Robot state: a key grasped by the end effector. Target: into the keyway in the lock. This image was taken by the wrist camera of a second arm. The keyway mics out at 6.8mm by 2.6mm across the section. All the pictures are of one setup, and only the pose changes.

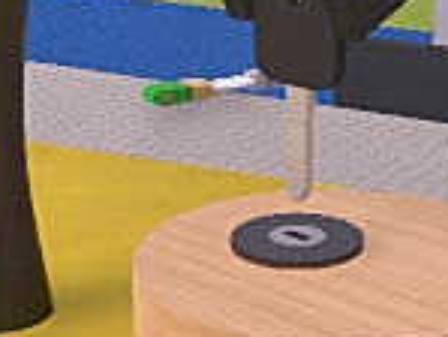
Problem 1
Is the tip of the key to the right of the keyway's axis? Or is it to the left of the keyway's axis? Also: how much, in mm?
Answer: 0 mm
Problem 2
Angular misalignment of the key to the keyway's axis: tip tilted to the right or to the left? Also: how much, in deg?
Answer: 0°
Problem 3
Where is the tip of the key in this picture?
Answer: (297, 200)

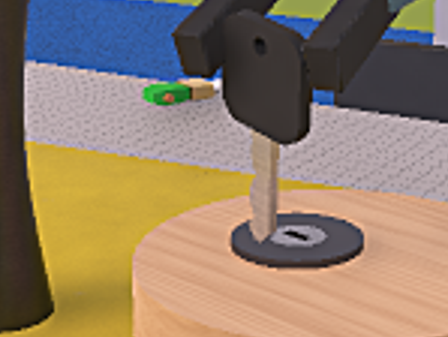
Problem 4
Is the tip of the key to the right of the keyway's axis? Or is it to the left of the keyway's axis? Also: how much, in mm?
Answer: left, 8 mm
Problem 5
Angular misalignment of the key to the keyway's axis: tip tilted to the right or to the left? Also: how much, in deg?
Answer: left, 1°
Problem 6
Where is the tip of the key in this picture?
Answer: (262, 239)

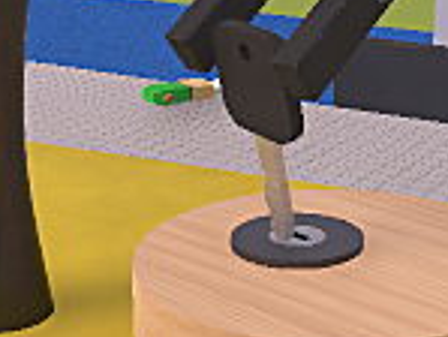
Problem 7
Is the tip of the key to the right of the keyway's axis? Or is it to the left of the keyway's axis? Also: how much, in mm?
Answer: left, 3 mm
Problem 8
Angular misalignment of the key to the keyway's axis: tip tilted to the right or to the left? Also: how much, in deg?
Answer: right, 9°
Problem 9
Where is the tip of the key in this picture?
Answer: (284, 238)

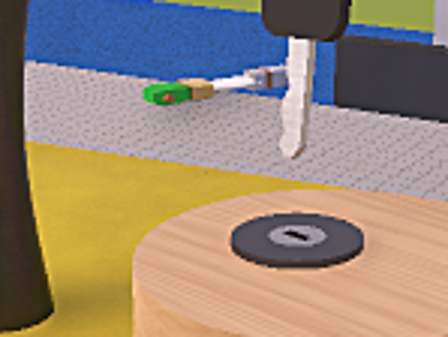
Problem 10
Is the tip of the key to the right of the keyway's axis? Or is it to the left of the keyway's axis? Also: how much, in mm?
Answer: left, 1 mm
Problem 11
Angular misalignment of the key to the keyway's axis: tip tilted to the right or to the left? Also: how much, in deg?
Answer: left, 5°
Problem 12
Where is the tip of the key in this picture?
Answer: (291, 157)

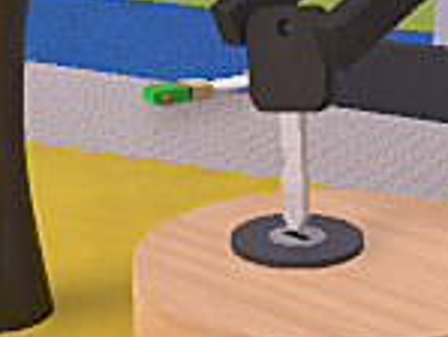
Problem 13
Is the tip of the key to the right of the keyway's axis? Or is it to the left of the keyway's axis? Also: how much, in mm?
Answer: 0 mm
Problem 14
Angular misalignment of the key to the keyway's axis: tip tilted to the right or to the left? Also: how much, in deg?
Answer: right, 3°
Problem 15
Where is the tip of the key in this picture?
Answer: (296, 229)

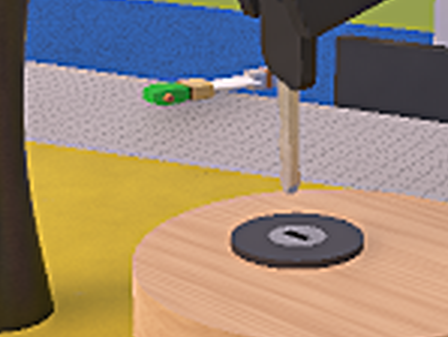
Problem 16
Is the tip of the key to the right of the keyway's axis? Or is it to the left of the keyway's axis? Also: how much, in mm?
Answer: left, 2 mm
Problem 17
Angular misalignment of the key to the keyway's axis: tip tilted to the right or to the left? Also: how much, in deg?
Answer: right, 1°
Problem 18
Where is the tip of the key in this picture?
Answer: (289, 192)
